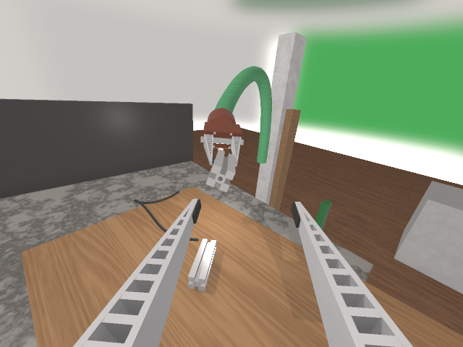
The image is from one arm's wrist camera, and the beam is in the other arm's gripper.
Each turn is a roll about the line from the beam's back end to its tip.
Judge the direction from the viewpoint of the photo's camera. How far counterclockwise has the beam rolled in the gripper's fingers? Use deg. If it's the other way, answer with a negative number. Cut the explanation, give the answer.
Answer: -18
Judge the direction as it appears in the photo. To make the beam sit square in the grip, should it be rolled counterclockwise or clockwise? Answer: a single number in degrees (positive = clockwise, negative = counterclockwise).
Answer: -18
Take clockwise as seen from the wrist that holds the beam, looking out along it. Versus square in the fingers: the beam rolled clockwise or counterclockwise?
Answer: counterclockwise
